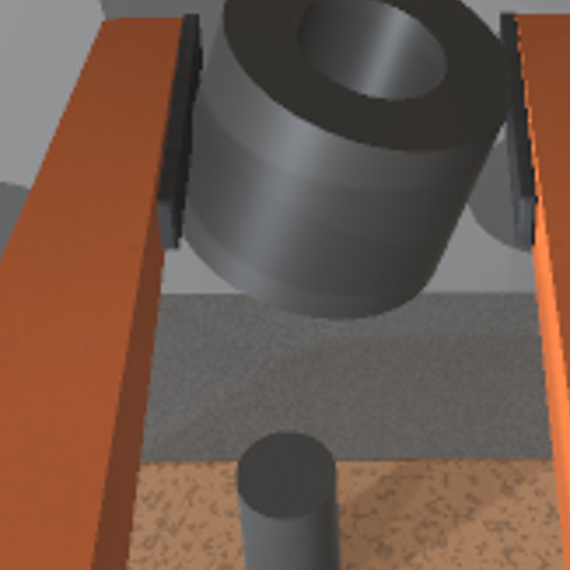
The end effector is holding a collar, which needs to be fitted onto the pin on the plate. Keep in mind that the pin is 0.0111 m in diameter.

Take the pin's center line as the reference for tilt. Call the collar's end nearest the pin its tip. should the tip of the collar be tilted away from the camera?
yes

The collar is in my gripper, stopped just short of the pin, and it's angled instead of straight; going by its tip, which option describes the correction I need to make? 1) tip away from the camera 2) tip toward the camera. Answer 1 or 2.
1

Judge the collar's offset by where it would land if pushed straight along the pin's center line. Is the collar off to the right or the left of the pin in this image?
The right

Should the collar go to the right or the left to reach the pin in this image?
The left

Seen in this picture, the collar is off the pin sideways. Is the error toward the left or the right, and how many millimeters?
Toward the right, 3.8 mm

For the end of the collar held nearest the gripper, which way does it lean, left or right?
right

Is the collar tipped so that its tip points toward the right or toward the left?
Its tip points toward the left.
